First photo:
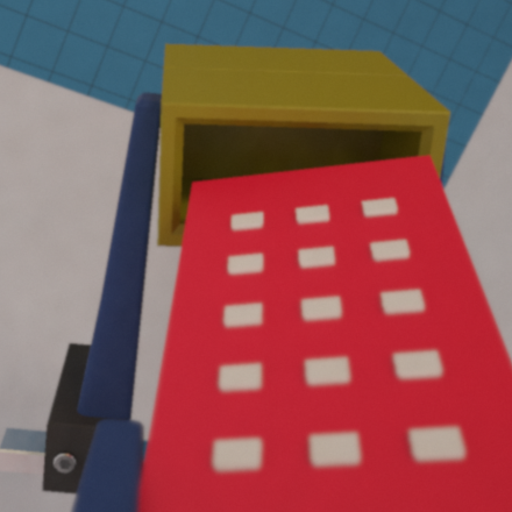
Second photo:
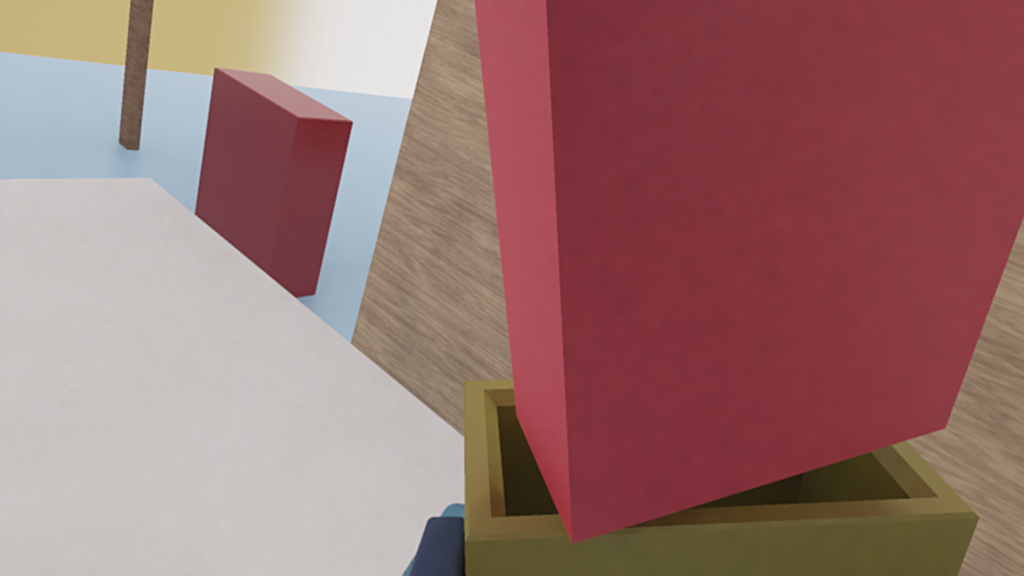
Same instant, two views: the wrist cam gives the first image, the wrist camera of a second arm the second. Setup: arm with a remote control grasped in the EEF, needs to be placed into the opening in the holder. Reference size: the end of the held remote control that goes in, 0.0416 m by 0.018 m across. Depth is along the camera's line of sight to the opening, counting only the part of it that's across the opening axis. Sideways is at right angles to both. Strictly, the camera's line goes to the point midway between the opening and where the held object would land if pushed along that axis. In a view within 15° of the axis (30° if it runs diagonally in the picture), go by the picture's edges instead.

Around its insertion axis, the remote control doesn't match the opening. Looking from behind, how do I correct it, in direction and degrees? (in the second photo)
Clockwise by 12°
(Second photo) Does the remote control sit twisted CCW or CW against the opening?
It sits twisted 12° CCW.
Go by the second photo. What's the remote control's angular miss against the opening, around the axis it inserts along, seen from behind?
12 degrees counterclockwise
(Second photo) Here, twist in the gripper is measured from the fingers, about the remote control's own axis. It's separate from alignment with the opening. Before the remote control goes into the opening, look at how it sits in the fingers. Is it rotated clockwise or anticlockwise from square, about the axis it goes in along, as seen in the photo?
It's rotated anticlockwise from square.
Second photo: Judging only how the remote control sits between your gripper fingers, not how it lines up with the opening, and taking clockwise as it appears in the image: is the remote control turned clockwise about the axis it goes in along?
No
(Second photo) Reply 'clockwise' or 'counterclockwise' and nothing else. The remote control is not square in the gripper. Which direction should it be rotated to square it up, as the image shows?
clockwise
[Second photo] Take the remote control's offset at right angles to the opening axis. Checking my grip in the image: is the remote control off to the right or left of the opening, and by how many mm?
Right, 4 mm
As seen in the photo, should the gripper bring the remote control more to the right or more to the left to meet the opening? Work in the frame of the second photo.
It should bring it more to the left.
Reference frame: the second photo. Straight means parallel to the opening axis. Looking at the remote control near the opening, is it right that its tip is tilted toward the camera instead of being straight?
No
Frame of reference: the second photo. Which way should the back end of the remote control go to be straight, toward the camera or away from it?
Away from the camera, by 10°.
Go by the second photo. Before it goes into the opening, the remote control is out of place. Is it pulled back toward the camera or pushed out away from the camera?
Pulled back
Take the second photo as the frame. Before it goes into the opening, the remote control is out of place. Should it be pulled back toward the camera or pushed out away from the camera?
Pushed out
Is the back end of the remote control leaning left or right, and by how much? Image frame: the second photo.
Left, 2°
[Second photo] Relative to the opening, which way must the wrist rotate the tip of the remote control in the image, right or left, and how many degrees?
Left, 2 degrees
